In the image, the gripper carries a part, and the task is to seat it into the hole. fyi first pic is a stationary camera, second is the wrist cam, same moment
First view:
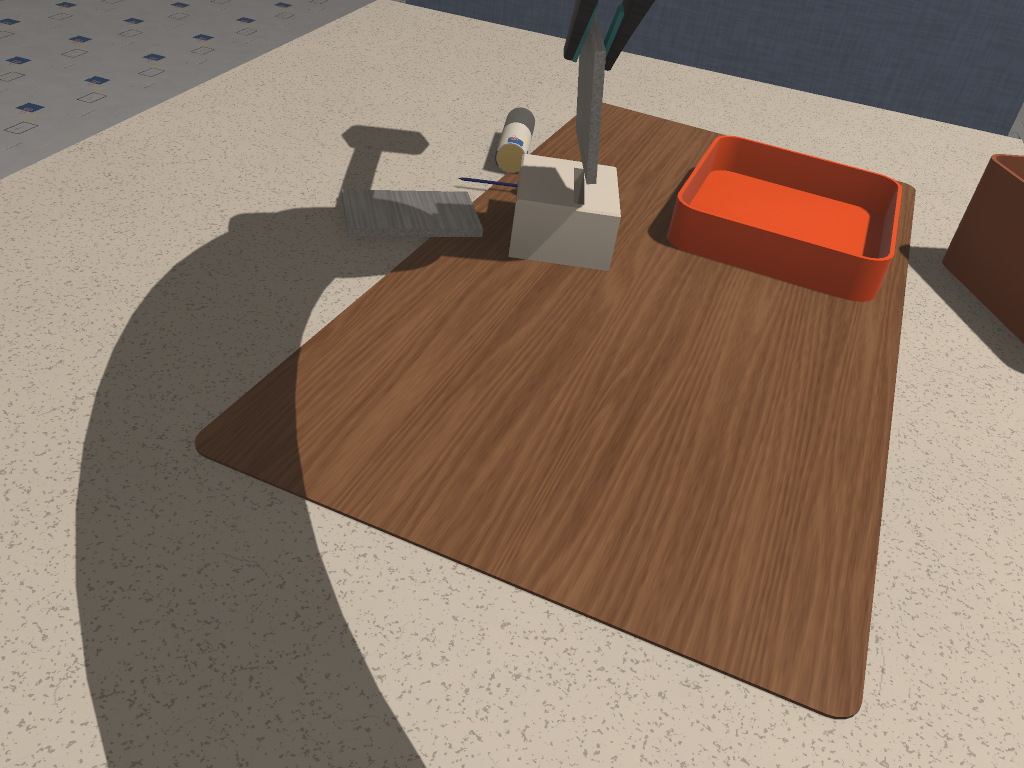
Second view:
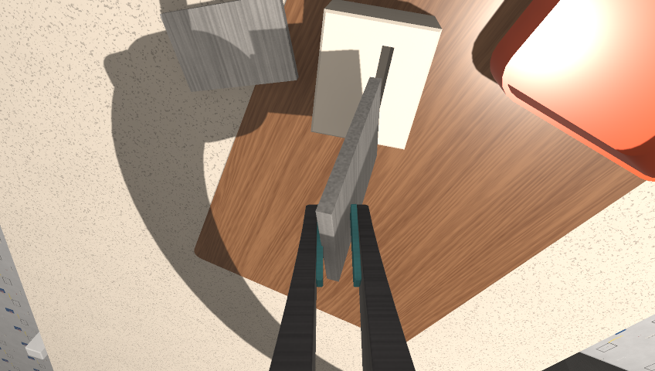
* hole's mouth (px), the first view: (579, 185)
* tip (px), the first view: (585, 156)
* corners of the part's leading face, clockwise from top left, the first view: (575, 130), (584, 129), (596, 184), (586, 184)
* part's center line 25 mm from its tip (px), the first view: (588, 116)
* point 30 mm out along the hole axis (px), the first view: (588, 134)
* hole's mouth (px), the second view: (377, 94)
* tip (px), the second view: (373, 120)
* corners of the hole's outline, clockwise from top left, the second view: (382, 45), (394, 47), (373, 135), (363, 133)
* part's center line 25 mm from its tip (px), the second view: (362, 154)
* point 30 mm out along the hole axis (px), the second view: (375, 117)
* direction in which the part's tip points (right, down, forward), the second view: [0.30, -0.74, 0.60]
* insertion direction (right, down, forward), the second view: [0.15, -0.59, 0.79]
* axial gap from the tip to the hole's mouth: 20 mm
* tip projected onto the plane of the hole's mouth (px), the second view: (375, 104)
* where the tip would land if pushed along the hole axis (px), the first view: (579, 190)

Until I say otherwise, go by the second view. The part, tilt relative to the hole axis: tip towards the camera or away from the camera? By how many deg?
14 degrees towards

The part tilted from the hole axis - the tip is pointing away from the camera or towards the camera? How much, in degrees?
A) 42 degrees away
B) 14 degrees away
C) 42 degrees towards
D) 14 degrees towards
D

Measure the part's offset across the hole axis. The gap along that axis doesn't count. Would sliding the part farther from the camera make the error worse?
Yes

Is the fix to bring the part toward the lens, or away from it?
Toward the lens, 6 mm.

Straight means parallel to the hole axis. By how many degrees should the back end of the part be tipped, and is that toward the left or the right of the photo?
9°, toward the right.

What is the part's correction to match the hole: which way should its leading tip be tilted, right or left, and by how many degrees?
Left, 9 degrees

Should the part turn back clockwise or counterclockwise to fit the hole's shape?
clockwise

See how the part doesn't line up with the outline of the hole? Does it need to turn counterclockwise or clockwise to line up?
clockwise

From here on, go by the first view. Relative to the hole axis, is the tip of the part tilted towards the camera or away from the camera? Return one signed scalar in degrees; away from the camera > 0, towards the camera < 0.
15

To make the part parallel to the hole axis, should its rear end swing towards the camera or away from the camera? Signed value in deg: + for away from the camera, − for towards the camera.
15
